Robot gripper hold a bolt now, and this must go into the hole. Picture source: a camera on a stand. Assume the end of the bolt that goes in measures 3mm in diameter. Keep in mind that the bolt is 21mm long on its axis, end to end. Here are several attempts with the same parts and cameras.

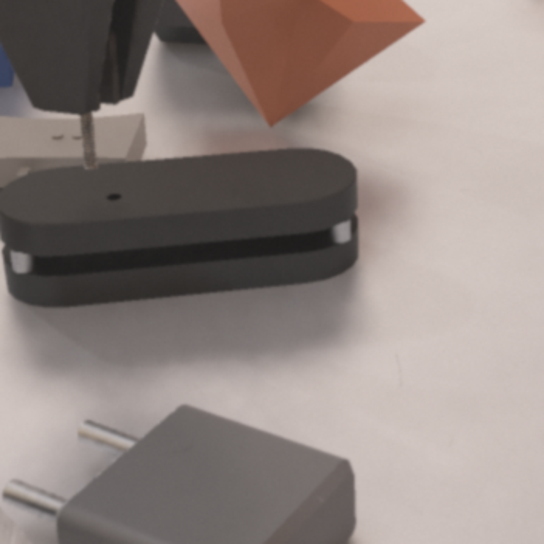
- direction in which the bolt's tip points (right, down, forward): [0.02, 0.97, 0.26]
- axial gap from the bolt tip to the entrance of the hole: 6 mm

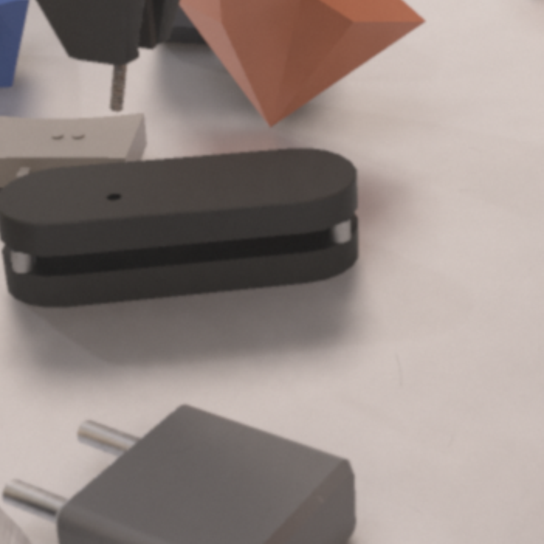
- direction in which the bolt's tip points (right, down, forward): [-0.19, 0.85, 0.48]
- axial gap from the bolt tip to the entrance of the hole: 20 mm

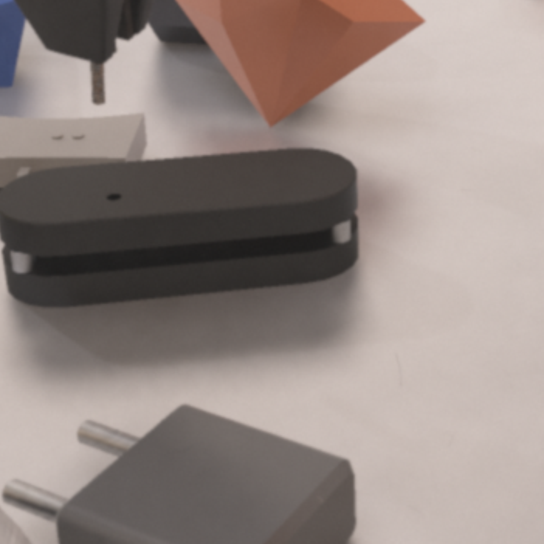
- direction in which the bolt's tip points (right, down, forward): [-0.08, 0.88, 0.47]
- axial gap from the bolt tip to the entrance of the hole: 22 mm

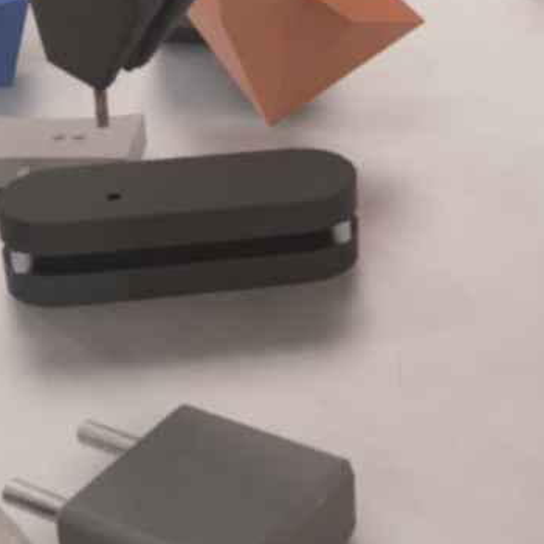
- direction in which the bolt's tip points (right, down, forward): [-0.02, 0.92, 0.40]
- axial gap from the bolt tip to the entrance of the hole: 17 mm

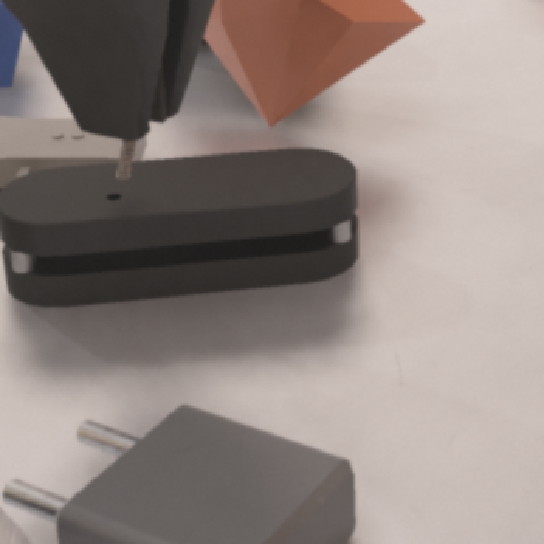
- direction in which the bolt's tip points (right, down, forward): [-0.27, 0.81, 0.52]
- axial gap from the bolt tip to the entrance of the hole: 4 mm

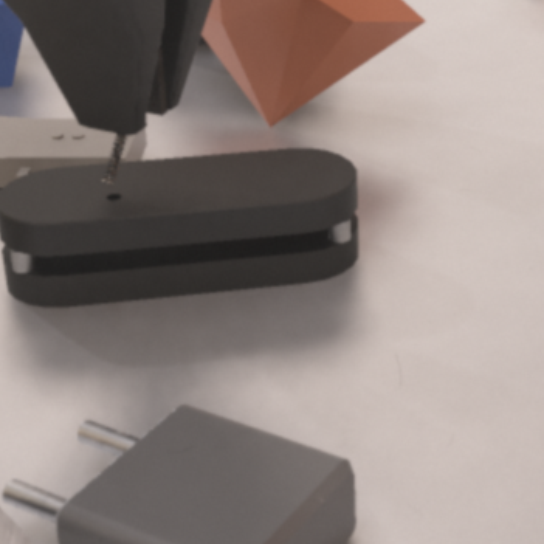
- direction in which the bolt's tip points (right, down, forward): [-0.25, 0.96, -0.10]
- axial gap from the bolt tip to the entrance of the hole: 3 mm

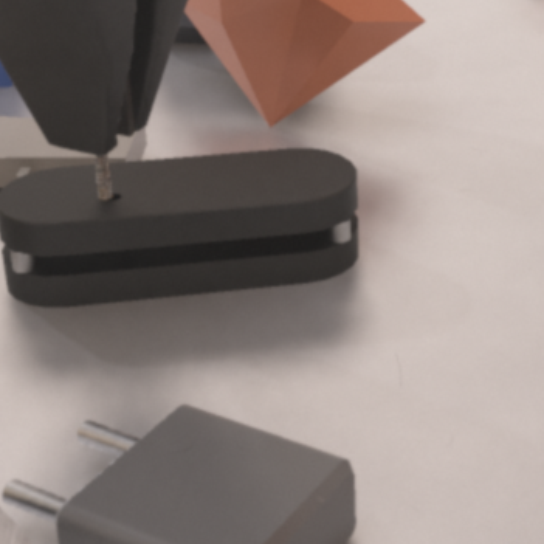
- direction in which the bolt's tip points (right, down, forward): [0.00, 0.93, 0.38]
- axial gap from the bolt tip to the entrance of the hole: 0 mm
